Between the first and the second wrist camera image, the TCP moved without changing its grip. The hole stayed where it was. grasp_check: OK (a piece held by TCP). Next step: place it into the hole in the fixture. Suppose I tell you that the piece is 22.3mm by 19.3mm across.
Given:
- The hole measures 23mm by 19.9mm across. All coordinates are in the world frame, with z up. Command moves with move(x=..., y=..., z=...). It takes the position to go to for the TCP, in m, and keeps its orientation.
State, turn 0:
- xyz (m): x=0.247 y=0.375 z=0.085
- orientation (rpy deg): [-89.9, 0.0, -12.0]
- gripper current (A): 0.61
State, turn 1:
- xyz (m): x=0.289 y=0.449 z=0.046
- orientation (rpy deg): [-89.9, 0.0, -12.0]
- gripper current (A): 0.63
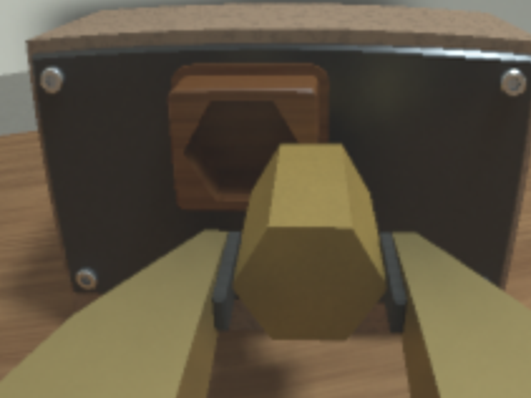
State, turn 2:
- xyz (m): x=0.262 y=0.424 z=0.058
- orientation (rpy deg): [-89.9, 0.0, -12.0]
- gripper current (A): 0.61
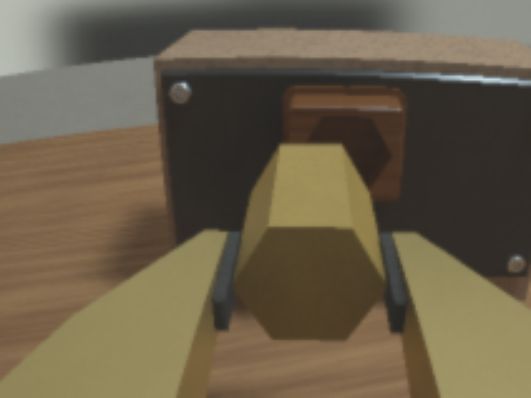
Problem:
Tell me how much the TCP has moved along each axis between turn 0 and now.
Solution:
x=0.015 y=0.049 z=-0.027
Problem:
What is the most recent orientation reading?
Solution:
[-89.9, 0.0, -12.0]
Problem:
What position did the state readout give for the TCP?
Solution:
x=0.262 y=0.424 z=0.058
